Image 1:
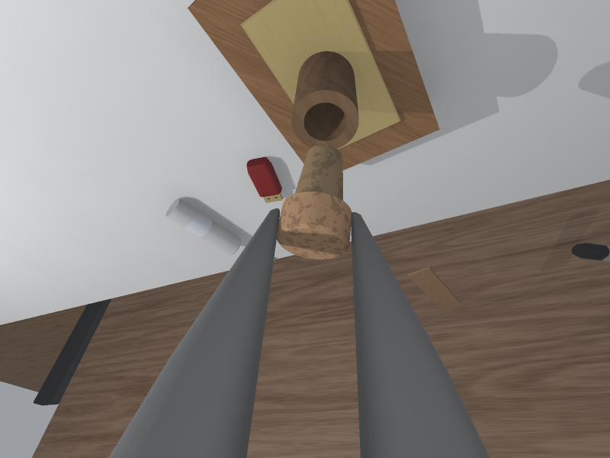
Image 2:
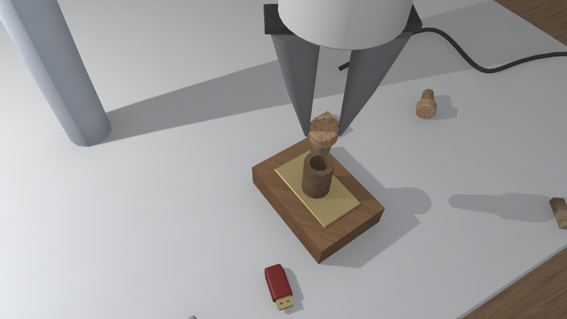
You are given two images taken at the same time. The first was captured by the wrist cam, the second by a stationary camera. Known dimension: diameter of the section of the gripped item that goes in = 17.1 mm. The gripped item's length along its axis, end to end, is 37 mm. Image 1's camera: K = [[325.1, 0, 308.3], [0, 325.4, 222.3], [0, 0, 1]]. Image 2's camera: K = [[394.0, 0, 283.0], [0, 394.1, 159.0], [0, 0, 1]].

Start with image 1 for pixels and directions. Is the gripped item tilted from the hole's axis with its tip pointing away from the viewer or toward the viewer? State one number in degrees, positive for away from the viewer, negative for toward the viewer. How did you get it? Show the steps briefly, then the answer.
If it were straight, the gripped item would be seen about 37° from end-on
It's seen about 49° from end-on
Its tail end leans 49 - 37 = 12° away from the viewer, so its tip points toward the viewer
Answer: -12
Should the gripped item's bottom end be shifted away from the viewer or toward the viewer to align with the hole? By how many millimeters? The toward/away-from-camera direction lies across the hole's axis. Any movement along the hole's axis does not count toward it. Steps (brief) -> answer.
Image 1: tip at [324, 157], hole at [325, 122]
Image 2: tip at [322, 149], hole at [319, 163]
Let g be the gap along the axis, d the offset away from image 1's camera, and s the offset to the right in image 1
s ≈ 0.2 mm
In image 1 it looks 12.6 mm out along the axis: 0.51 g + 0.86 d = 12.6
In image 2 it looks 12.5 mm out along the axis: 0.62 g - 0.76 d + 0.21 s = 12.5
Solving: g = 22.0 mm, d = 1.6 mm
Answer: toward, 1.6 mm
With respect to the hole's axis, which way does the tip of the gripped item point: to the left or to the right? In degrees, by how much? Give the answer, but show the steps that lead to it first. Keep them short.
Tip at [324, 157]
30 mm back along its center line: [314, 225]
If it were straight, that would be at [323, 214]
The difference has a component of 8.4 px to the left
At about 3.07 px/mm, that's 8.4 / 3.07 = 2.7 mm
Its tail end leans asin(2.7 / 30) = 5° that way, so its tip points to the right
Answer: right, 5°
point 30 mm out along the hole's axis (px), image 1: [323, 167]
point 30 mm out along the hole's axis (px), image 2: [322, 141]
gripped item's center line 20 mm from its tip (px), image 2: [323, 138]
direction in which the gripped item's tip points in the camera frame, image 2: [0.05, 0.43, 0.90]
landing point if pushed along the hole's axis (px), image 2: [319, 164]
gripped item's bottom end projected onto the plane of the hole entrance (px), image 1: [325, 125]
